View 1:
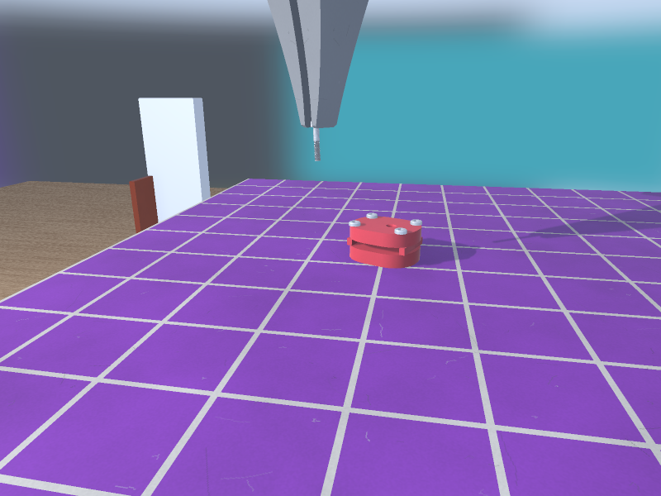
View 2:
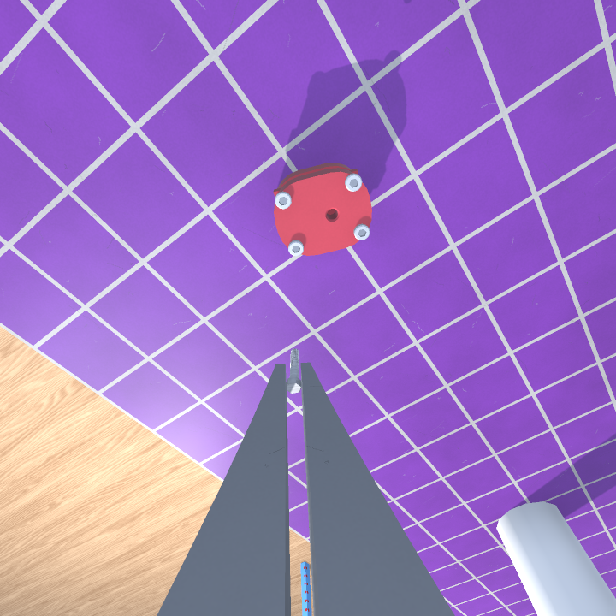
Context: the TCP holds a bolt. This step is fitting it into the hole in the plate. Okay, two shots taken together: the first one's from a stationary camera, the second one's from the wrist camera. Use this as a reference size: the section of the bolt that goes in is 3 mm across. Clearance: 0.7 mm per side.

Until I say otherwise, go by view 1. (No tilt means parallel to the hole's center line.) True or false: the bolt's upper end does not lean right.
true
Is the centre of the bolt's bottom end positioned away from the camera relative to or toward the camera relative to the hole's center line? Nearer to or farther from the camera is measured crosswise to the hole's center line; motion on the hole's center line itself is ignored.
Toward
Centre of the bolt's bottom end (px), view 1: (317, 160)
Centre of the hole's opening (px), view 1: (391, 225)
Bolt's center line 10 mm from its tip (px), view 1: (316, 139)
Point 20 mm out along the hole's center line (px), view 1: (392, 189)
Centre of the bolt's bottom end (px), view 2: (294, 351)
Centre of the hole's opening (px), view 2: (332, 214)
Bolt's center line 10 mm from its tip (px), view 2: (294, 369)
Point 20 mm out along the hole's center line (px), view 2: (338, 231)
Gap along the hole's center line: 37.1 mm
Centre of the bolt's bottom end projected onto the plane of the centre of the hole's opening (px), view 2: (292, 300)
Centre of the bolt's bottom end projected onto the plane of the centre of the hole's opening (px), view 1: (318, 233)
